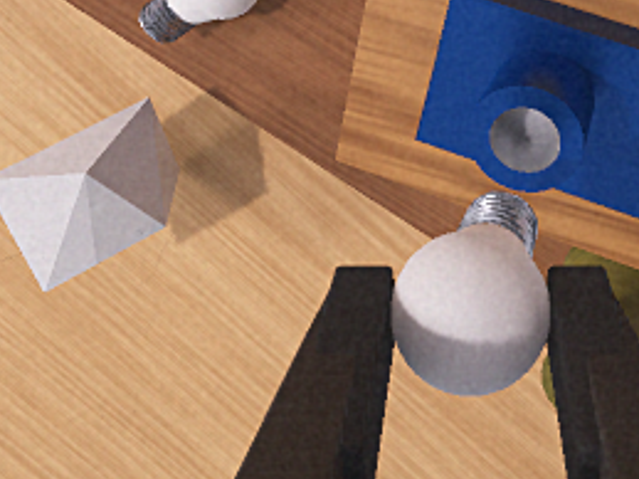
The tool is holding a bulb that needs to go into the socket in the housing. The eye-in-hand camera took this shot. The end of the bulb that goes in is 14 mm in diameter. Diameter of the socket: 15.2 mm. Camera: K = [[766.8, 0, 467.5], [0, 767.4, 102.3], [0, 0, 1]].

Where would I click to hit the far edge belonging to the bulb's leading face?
(490, 252)

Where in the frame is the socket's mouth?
(524, 140)

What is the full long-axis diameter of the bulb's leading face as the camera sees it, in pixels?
73 px

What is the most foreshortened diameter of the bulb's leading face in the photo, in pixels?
64 px

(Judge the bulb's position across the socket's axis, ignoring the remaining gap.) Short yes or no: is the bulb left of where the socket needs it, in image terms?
No

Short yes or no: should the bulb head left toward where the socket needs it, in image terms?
Yes

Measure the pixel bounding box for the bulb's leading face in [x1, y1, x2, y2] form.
[466, 190, 537, 255]

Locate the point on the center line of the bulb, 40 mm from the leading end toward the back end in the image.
(455, 355)

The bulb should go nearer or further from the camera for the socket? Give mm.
Nearer, 4.9 mm.

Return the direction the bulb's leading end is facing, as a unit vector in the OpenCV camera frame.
[0.20, -0.31, 0.93]

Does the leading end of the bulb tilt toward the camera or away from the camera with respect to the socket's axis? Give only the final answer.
away

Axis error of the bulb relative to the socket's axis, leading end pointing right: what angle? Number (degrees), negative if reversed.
-0.7
